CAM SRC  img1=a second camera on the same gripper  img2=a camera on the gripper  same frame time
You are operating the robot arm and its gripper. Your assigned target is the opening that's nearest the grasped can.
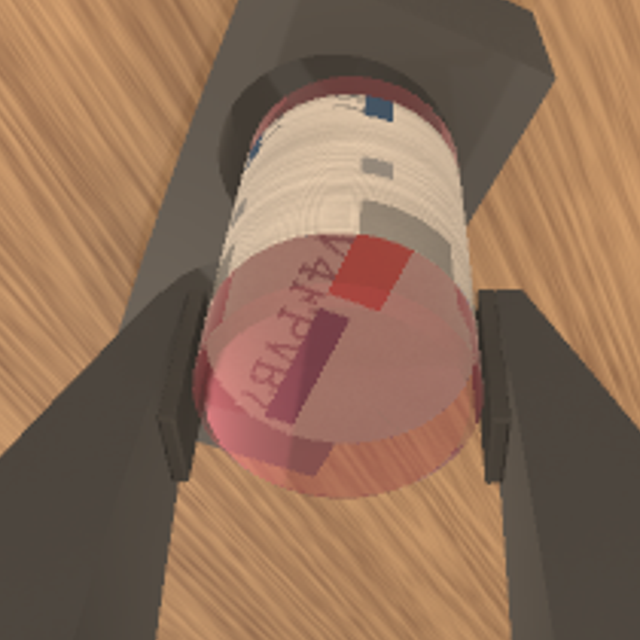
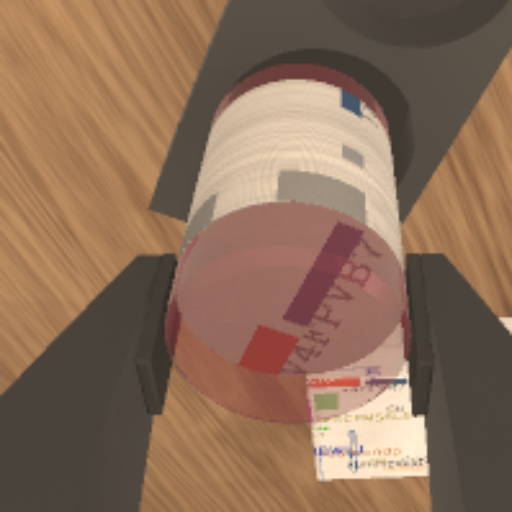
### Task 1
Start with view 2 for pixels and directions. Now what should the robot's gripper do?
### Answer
Shift the grasped can 3.4 mm to the right. Then push it straight in.
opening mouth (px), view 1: (335, 162)
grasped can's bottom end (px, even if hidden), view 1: (353, 167)
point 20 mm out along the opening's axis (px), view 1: (329, 220)
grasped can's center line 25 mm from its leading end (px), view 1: (348, 239)
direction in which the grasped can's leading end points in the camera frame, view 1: [0.00, -0.64, 0.77]
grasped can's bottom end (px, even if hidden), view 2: (300, 139)
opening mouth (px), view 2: (315, 141)
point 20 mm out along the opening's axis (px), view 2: (313, 188)
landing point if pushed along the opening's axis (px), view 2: (300, 138)
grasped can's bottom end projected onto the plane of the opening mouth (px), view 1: (353, 165)
